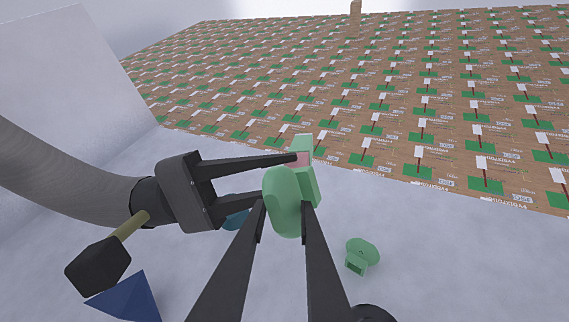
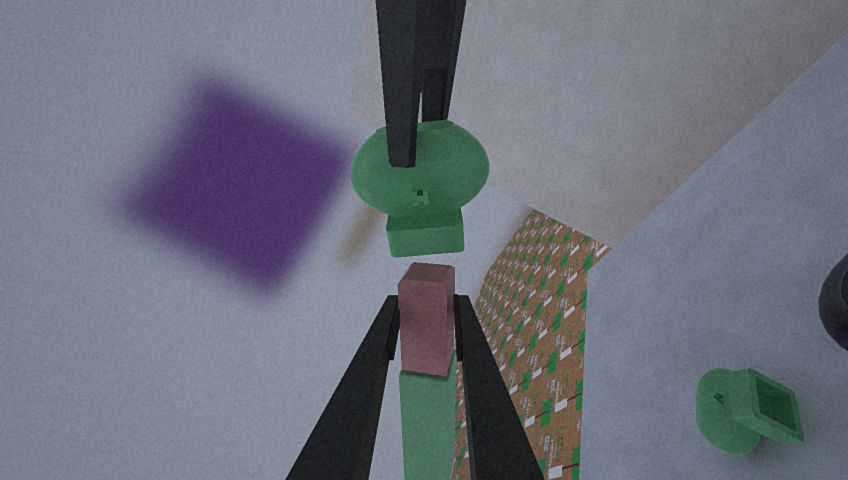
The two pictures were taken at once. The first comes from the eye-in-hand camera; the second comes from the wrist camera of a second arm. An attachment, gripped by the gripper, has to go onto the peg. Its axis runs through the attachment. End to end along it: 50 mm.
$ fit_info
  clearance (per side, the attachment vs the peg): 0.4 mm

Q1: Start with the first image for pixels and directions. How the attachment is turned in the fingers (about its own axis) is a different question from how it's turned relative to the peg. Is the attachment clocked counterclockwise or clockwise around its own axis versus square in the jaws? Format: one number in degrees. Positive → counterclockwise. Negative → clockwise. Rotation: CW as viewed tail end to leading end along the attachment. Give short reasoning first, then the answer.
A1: Across its leading end, its midline runs from (295, 168) to (305, 201)
Square in the fingers, that would run from (300, 168) to (299, 201)
So it's rolled about 19° counterclockwise
Answer: 19

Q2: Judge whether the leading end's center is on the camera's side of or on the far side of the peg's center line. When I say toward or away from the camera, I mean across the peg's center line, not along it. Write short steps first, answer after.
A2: The first image: leading end at (300, 185), peg at (294, 179)
The second image: leading end at (427, 234), peg at (427, 271)
Let g be the gap along the axis, d the offset away from the first image's camera, and s the offset to the right in the first image
s ≈ 6.2 mm
In the first image it looks 3.7 mm out along the axis: 0.43 g + 0.9 d - 0.03 s = 3.7
In the second image it looks 17.6 mm out along the axis: 0.9 g - 0.22 d + 0.38 s = 17.6
Solving: g = 16.1 mm, d = -3.4 mm
Answer: camera's side

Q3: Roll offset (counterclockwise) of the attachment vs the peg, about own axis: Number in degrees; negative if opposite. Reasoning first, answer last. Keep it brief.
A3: Across its leading end, its midline runs from (295, 168) to (305, 201)
Matched to the peg, that would run from (299, 167) to (301, 201)
So it's rolled about 13° counterclockwise
Answer: 13

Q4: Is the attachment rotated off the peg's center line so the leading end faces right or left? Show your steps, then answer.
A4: Leading end at (300, 185)
50 mm back along its center line: (275, 214)
If it were straight, that would be at (294, 217)
The difference has a component of 18.9 px left
At about 1.47 px/mm, that's 18.9 / 1.47 = 12.9 mm
Its tail end leans asin(12.9 / 50) = 15° that way, so its leading end points right
Answer: right
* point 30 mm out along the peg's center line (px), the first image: (290, 194)
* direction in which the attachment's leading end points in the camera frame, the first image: [0.40, -0.31, 0.86]
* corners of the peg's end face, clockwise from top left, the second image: (413, 262), (450, 265), (443, 282), (402, 278)
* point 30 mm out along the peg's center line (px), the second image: (426, 210)
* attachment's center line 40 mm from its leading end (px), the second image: (417, 153)
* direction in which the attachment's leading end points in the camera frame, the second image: [0.11, 0.81, 0.57]
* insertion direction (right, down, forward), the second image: [0.02, 0.94, 0.35]
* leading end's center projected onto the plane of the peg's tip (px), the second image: (427, 265)
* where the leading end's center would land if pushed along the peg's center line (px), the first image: (301, 177)
